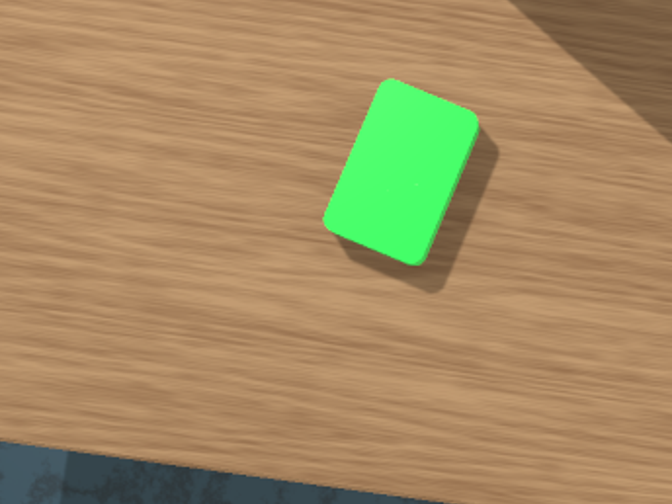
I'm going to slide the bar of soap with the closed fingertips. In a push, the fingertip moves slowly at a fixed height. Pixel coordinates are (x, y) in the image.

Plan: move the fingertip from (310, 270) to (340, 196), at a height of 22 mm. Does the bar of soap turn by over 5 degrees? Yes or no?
Yes
